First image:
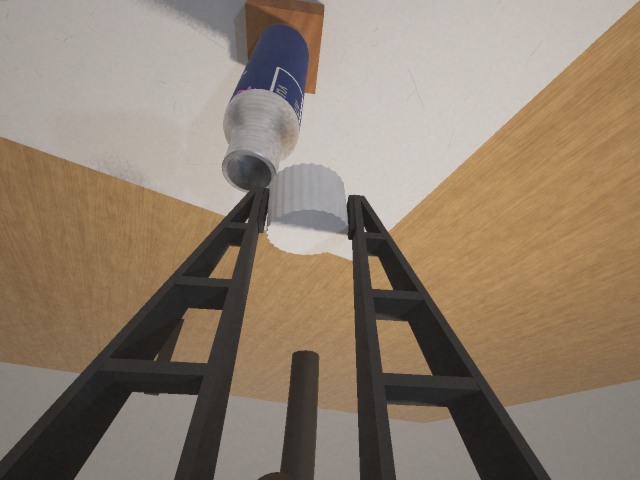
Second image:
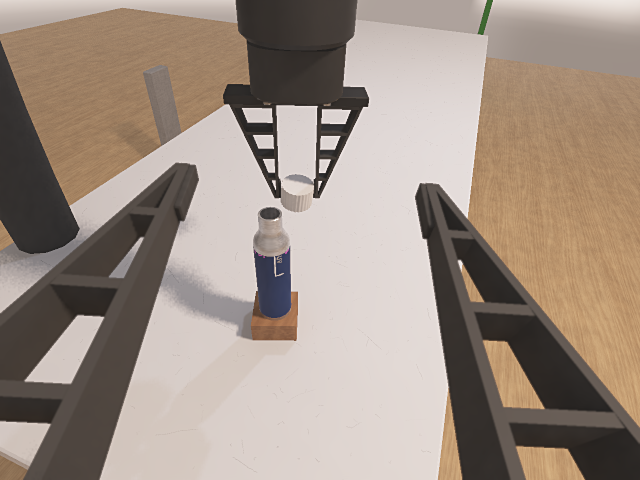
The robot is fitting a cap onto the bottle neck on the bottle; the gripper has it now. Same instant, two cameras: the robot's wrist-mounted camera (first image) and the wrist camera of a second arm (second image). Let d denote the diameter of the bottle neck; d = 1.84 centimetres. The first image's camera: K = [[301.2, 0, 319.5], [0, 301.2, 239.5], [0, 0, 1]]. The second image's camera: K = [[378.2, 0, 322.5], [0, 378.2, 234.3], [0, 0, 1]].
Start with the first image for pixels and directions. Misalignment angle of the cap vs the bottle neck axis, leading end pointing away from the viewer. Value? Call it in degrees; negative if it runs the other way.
-7
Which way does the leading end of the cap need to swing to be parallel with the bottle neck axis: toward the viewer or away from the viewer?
away
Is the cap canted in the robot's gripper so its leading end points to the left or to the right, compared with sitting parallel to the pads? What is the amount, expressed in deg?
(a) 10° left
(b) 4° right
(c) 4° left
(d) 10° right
c
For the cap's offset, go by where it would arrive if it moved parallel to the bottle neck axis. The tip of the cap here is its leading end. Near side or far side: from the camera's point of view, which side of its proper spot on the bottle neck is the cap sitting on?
Near side
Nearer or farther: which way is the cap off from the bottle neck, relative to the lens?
Nearer
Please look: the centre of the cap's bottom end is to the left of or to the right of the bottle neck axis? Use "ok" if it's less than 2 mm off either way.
right
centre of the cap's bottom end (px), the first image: (307, 190)
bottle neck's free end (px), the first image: (249, 173)
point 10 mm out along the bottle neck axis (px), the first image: (243, 193)
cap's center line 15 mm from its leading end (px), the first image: (307, 230)
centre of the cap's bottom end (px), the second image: (296, 201)
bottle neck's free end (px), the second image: (269, 213)
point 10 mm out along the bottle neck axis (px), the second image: (269, 202)
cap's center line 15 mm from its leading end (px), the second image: (297, 186)
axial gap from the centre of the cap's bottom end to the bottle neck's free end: 9.4 mm
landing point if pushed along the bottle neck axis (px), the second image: (296, 211)
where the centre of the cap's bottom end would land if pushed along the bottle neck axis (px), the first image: (308, 172)
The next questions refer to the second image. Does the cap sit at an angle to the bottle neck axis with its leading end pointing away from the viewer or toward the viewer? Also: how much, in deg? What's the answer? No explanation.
away, 8°
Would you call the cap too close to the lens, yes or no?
No
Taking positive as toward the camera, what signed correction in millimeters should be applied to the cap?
+1.9 mm
